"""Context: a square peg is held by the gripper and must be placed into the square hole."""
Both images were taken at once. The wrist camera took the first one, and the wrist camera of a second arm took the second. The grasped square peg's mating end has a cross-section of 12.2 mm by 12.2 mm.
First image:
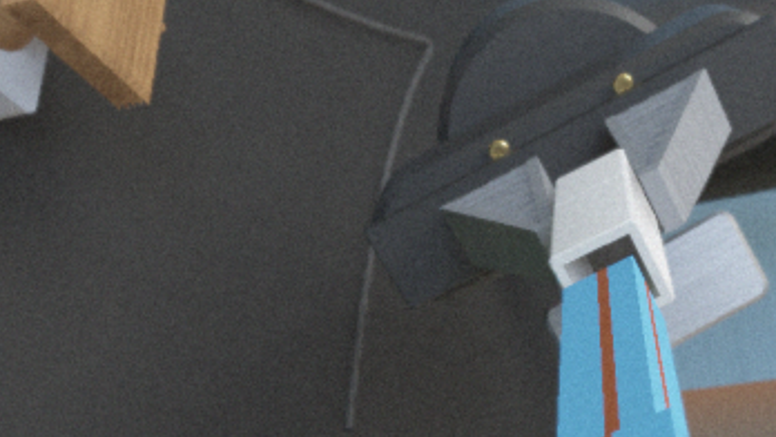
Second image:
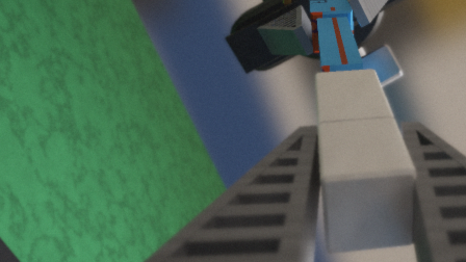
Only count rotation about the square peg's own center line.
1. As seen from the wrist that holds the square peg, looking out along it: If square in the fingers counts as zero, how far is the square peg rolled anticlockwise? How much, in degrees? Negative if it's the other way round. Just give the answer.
24.2
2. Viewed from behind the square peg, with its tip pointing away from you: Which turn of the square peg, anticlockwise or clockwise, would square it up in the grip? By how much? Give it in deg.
24.2° clockwise
